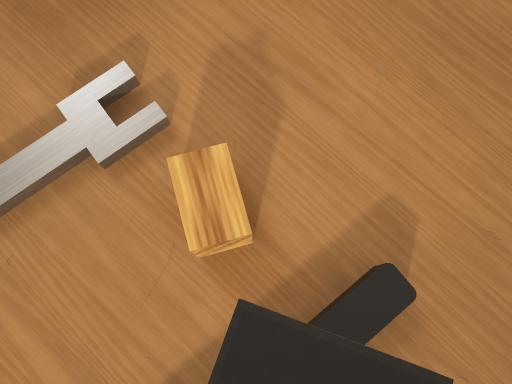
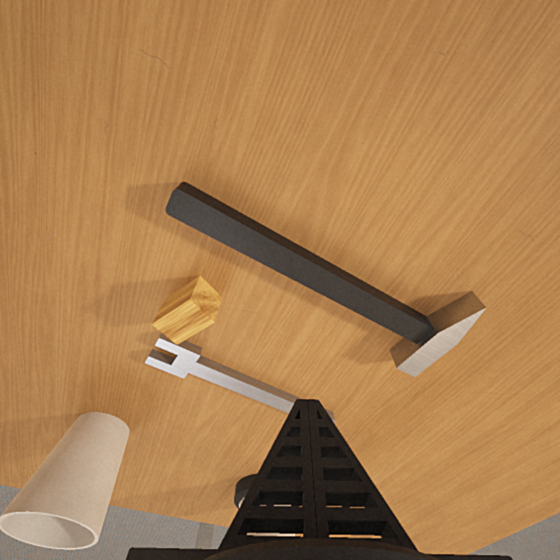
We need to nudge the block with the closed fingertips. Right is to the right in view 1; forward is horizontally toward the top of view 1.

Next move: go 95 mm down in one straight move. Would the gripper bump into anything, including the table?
No
